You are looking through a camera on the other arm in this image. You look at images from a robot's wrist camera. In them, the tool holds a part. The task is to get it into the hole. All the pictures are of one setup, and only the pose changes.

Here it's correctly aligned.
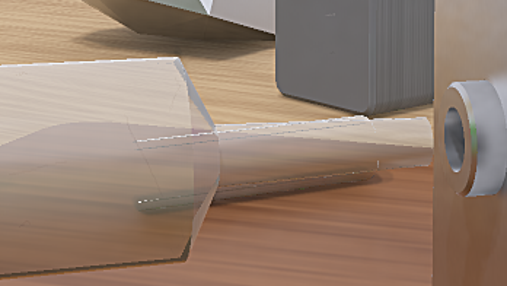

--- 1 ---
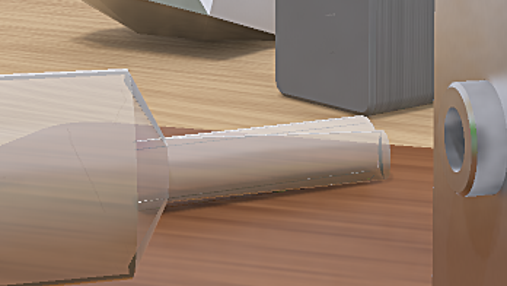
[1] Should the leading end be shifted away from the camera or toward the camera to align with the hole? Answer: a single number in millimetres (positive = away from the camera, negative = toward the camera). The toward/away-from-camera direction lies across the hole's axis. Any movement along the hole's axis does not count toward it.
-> 1.3
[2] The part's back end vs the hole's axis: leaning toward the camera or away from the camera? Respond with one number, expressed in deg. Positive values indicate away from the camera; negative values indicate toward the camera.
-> 1
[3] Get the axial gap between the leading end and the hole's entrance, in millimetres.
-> 7.0 mm

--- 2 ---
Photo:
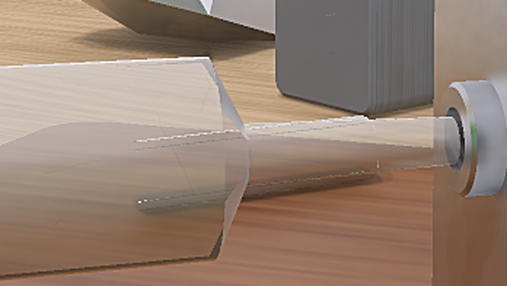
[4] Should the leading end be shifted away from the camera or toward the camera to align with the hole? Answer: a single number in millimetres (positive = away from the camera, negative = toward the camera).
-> -0.1
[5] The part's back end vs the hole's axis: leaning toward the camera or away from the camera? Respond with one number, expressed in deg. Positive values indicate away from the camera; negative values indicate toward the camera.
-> 0
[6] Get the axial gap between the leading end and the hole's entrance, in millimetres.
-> 0.2 mm

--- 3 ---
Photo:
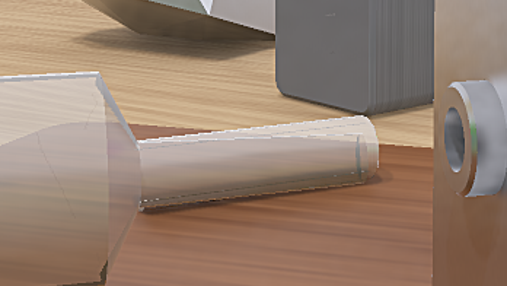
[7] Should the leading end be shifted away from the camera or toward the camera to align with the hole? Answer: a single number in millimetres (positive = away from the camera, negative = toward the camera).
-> 2.8
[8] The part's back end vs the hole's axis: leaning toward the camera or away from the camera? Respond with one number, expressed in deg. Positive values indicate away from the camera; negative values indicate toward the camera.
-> 0
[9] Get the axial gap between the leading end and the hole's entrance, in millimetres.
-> 9.4 mm

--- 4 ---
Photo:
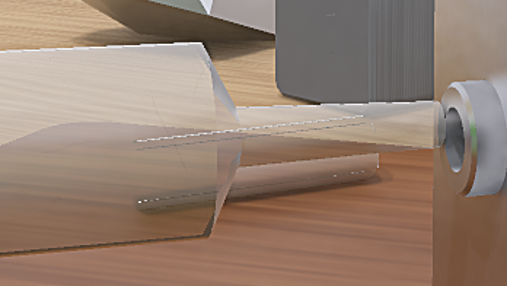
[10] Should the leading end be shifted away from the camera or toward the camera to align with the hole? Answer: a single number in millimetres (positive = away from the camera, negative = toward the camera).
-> -4.0
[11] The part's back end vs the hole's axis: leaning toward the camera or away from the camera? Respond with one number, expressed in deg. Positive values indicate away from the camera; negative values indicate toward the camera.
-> 0
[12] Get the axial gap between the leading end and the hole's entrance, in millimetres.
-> 0.2 mm

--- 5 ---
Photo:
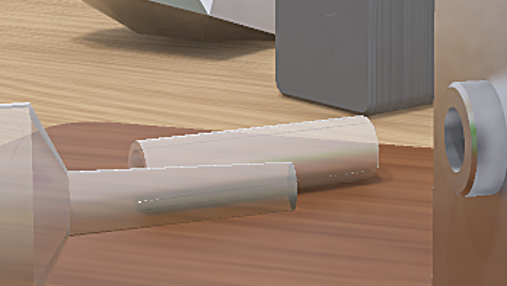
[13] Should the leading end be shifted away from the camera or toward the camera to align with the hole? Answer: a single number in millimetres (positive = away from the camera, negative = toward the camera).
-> -1.5
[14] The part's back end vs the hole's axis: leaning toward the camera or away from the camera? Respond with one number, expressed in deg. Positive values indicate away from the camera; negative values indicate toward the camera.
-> 0
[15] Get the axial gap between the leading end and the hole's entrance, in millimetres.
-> 14.8 mm

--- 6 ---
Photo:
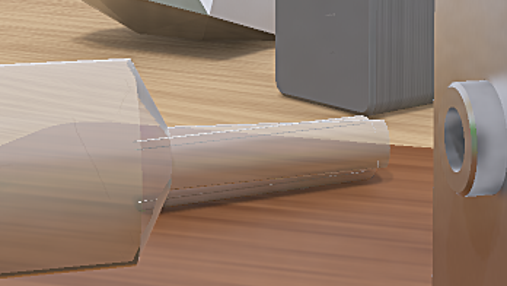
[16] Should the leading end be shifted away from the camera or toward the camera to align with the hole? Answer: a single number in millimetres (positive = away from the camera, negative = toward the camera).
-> 0.0
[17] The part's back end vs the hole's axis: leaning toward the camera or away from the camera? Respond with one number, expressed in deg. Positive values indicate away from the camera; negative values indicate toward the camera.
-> 0
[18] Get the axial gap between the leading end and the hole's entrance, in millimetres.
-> 6.7 mm

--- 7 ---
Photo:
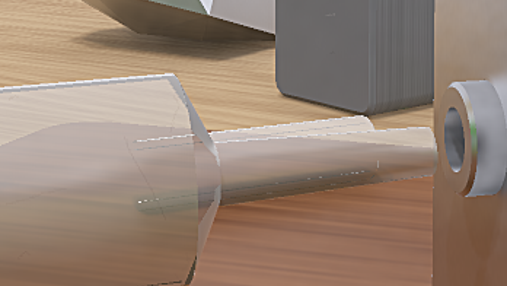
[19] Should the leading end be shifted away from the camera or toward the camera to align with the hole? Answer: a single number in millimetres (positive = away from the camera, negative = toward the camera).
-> 2.8
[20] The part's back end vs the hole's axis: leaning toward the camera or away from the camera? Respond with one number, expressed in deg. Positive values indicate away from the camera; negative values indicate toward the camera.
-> -2
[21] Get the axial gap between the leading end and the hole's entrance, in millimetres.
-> 3.3 mm
